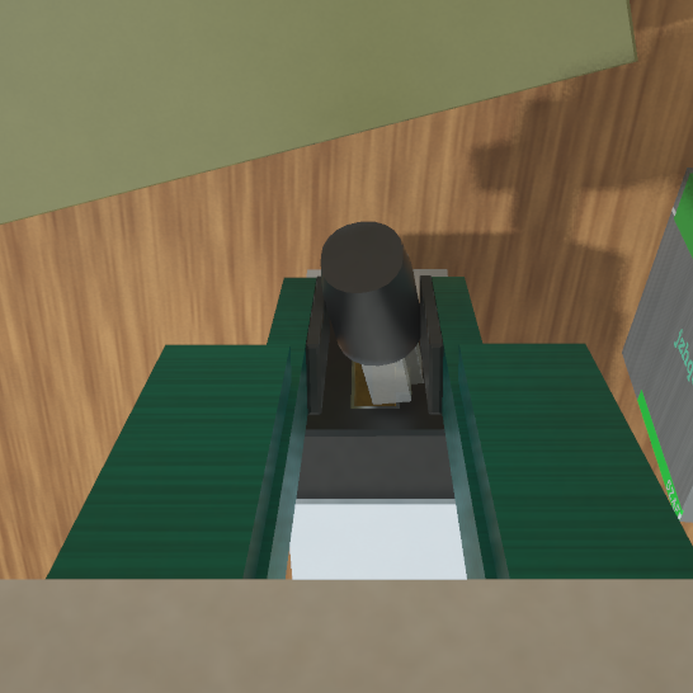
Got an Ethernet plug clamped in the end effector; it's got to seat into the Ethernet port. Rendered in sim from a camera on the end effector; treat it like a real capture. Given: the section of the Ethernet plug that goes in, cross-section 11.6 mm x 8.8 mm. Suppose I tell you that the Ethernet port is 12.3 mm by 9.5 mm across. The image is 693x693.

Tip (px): (391, 373)
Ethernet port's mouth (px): (375, 381)
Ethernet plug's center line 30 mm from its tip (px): (365, 273)
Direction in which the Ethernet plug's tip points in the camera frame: [0.15, 0.64, 0.75]
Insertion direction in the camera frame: [0.01, 0.83, 0.56]
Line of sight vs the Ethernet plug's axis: 31°
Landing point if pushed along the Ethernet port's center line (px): (391, 386)
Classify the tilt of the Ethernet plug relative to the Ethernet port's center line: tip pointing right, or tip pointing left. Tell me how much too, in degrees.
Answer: Right, 8°
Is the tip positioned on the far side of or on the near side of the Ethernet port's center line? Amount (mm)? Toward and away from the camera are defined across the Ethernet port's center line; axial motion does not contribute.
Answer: Near side, 1.3 mm
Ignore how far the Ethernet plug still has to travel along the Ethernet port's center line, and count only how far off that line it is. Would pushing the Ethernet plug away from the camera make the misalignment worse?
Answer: No
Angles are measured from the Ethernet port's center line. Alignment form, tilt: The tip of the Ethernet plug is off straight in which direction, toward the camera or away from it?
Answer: The tip is off straight by 16° away from the camera.
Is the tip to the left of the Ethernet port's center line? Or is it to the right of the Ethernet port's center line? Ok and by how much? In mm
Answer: Right, 2.8 mm
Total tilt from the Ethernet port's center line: 18°
